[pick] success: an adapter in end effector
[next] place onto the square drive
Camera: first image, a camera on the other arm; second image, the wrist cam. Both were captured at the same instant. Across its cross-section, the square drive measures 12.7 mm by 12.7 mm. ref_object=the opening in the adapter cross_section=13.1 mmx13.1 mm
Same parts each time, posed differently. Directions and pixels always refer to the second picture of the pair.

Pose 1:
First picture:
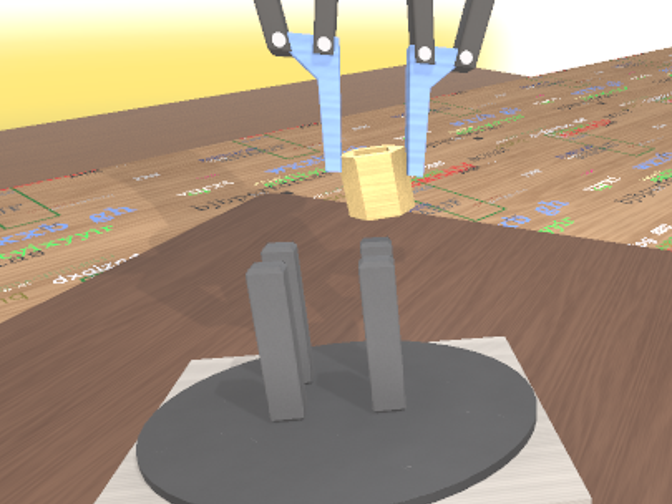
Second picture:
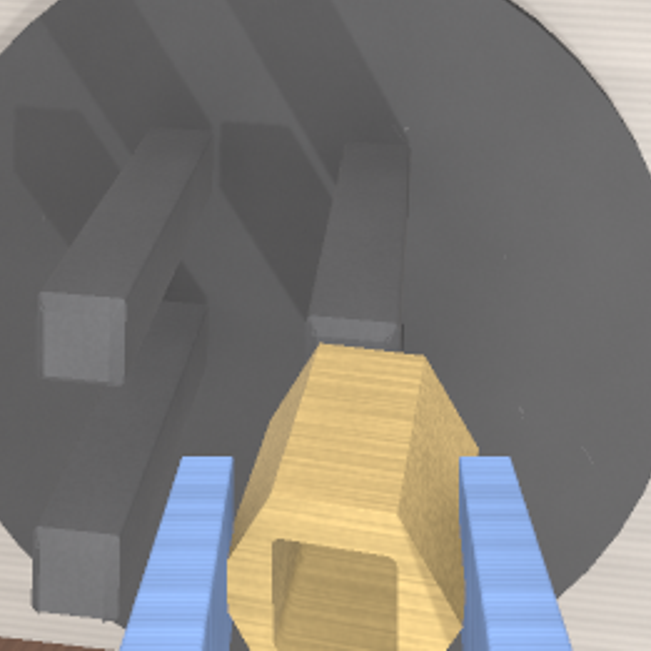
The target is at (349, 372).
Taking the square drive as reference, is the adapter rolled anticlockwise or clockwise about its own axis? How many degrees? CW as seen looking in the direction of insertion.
2° anticlockwise
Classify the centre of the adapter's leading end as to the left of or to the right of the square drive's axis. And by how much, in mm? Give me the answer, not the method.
3.8 mm right
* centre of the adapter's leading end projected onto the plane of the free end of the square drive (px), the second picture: (378, 375)

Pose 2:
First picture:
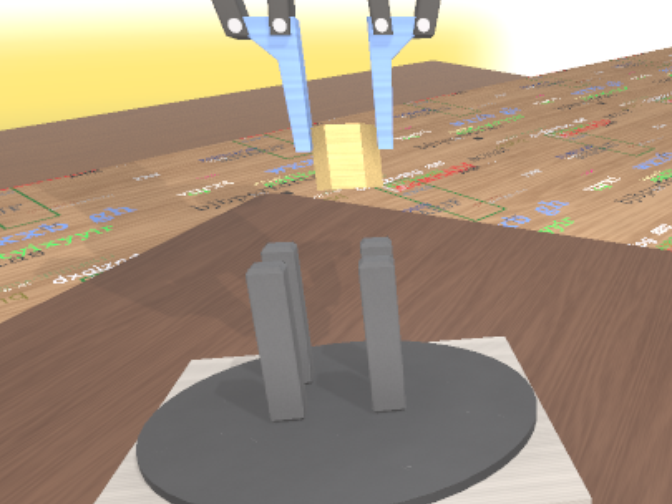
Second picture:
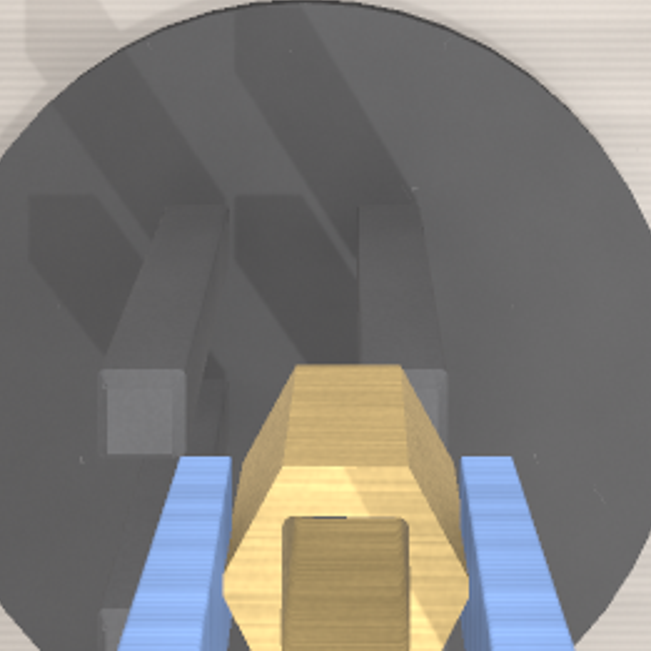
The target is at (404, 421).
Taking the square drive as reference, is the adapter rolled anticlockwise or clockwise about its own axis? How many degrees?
0°
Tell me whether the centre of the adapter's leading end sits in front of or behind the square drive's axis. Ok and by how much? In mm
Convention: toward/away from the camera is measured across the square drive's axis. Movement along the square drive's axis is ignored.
7.7 mm in front
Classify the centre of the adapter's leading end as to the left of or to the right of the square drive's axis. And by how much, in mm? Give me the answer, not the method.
7.7 mm left
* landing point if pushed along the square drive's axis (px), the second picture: (348, 369)

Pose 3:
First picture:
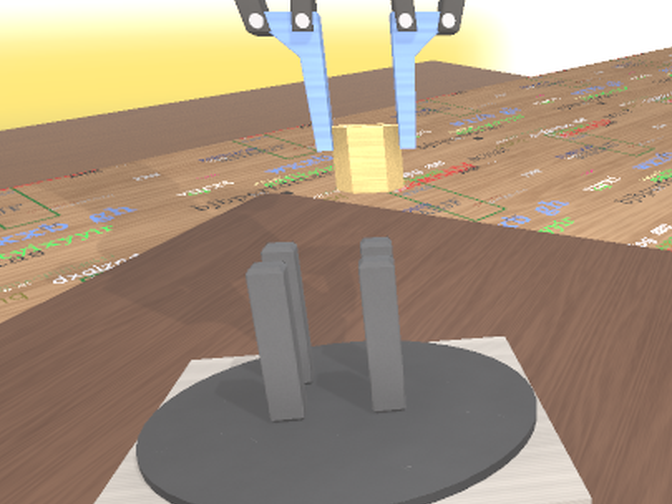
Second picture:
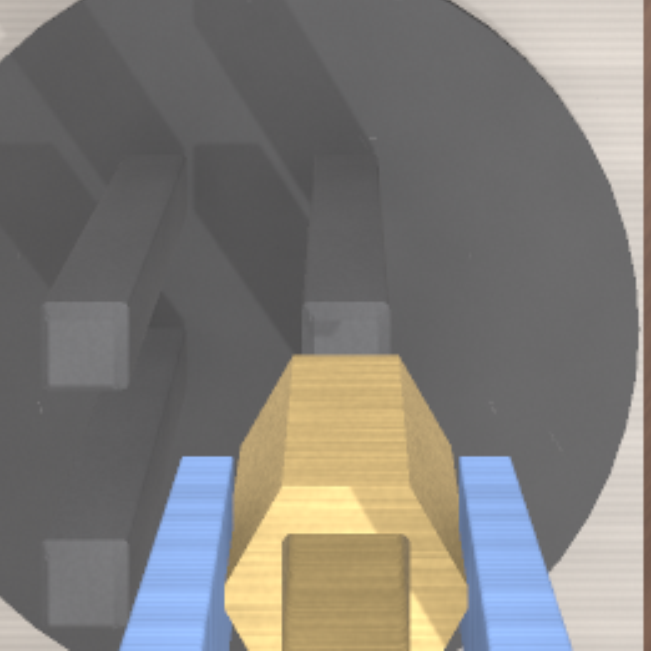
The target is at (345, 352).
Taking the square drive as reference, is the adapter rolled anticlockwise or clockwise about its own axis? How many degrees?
0°
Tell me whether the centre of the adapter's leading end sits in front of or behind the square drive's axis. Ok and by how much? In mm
0.0 mm
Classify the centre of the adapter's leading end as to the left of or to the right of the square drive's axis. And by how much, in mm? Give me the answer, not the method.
0.0 mm
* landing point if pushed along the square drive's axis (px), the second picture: (345, 352)

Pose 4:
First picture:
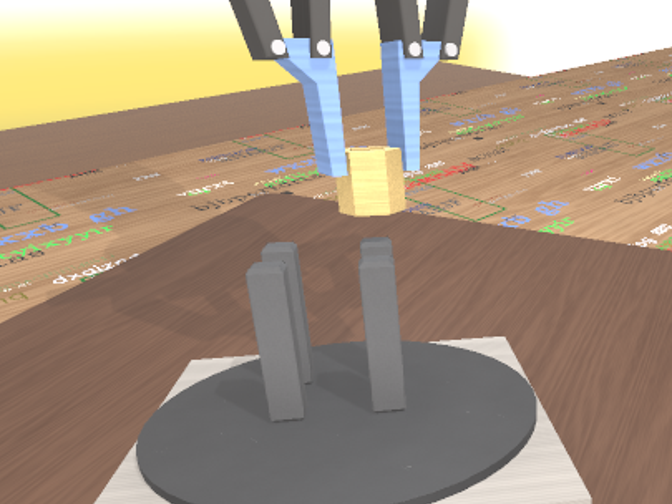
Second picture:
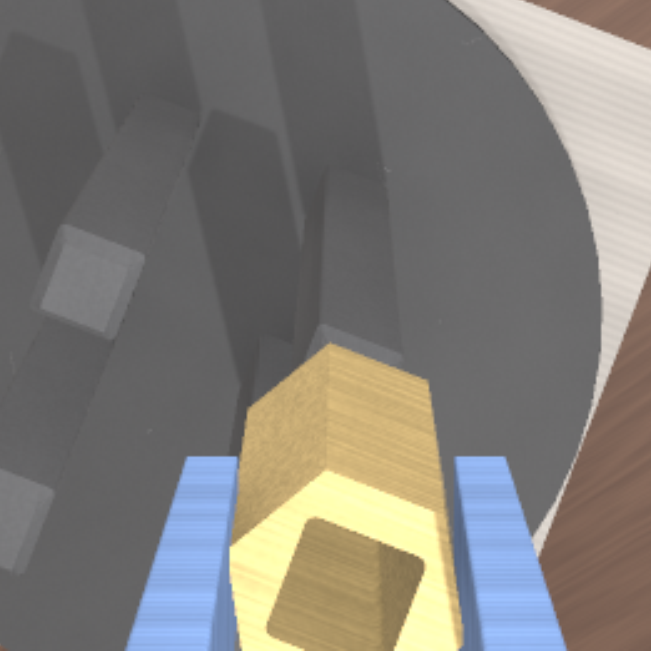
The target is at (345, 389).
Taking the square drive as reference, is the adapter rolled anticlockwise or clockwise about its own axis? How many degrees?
0°
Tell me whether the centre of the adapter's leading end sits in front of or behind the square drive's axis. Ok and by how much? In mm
0.1 mm behind
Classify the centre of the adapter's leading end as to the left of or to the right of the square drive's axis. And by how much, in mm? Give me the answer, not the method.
0.1 mm right
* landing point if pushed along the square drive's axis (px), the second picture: (346, 390)

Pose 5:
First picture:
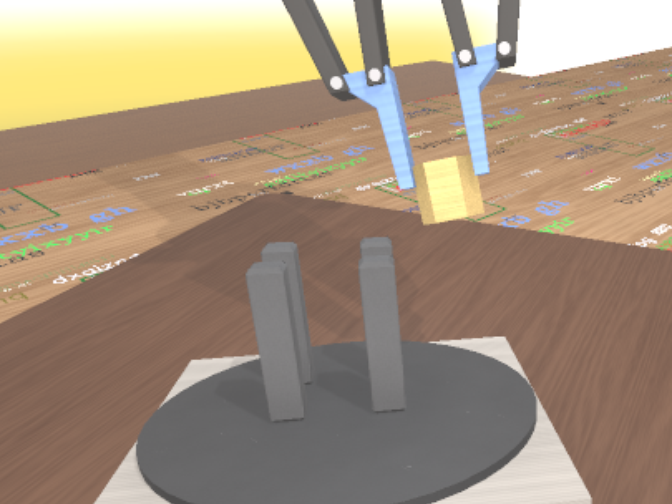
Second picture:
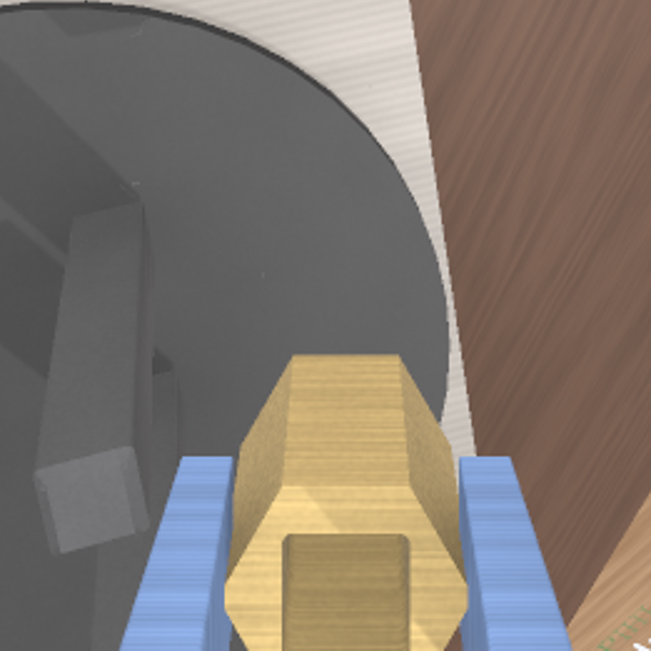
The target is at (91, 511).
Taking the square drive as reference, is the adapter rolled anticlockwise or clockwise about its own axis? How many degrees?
9° clockwise
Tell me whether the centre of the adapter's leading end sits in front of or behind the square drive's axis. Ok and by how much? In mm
8.7 mm in front
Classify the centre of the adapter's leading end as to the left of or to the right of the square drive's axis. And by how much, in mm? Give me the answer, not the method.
31.9 mm right
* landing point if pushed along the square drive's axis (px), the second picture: (338, 409)
